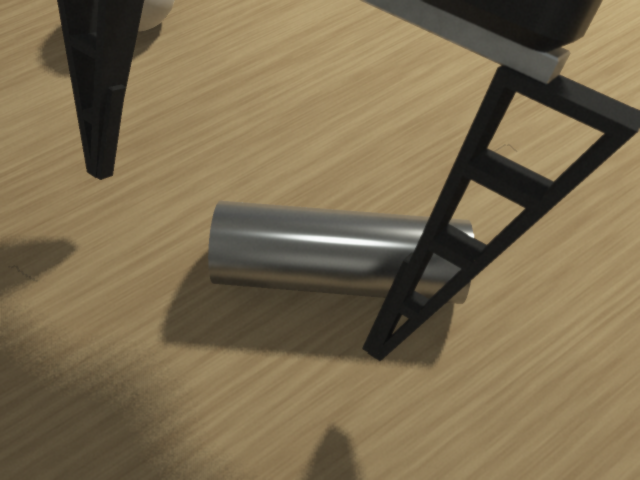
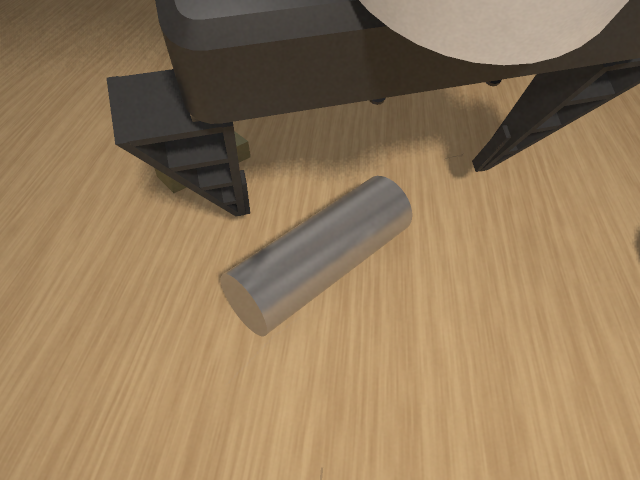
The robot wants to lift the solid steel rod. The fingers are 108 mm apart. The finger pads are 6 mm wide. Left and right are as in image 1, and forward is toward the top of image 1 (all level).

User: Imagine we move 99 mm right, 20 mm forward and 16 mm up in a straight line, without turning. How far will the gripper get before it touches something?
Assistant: All the way
